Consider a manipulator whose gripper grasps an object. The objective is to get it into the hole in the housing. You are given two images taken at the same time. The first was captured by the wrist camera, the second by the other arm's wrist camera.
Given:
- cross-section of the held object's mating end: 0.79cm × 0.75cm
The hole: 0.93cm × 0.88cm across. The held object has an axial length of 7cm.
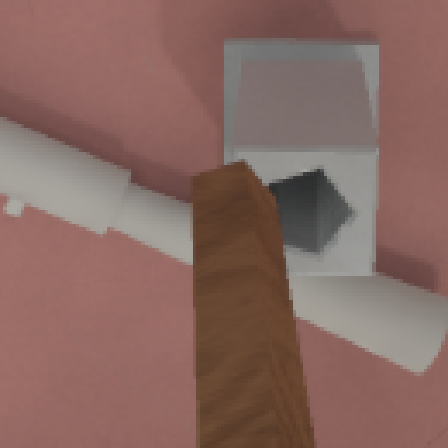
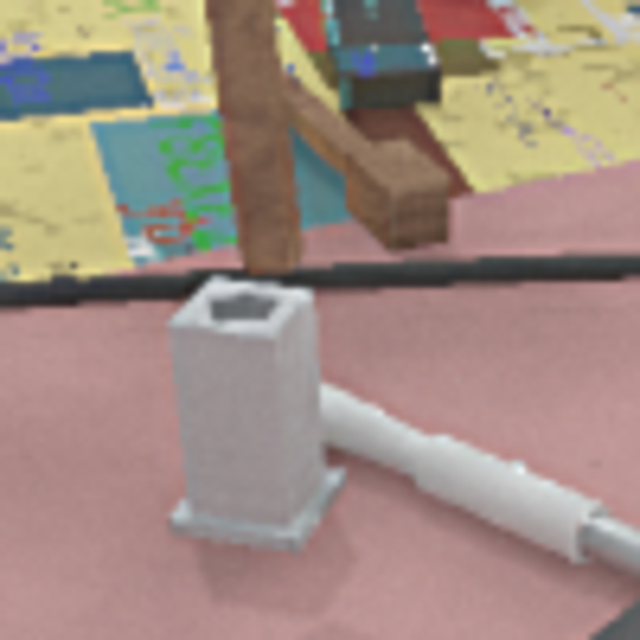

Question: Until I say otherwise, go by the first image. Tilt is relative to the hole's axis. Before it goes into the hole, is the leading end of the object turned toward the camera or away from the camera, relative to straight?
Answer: toward
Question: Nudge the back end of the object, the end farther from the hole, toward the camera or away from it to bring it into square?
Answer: Toward the camera
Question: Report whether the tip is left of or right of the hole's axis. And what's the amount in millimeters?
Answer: left, 7.1 mm
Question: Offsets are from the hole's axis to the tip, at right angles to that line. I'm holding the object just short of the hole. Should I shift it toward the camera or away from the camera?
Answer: I should shift it away from the camera.
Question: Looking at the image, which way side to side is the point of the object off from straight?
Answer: Left
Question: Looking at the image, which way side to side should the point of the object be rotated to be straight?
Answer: Right
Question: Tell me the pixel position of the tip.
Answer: (229, 198)
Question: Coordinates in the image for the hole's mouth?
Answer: (304, 213)
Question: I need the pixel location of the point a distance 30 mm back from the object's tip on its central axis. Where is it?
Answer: (246, 400)
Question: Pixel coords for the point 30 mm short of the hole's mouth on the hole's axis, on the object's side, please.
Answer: (309, 380)
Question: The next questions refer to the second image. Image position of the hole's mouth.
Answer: (241, 305)
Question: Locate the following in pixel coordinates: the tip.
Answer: (271, 263)
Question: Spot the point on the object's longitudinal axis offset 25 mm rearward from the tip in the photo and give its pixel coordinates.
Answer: (244, 56)
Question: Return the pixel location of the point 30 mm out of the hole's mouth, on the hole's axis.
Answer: (222, 74)
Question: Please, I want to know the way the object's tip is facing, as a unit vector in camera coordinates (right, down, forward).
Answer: [0.06, 0.86, 0.50]
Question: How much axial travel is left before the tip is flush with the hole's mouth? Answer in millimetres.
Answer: 9.2 mm
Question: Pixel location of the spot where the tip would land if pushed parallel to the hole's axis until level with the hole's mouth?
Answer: (277, 332)
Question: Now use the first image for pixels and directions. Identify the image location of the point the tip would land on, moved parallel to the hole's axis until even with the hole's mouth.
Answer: (233, 159)
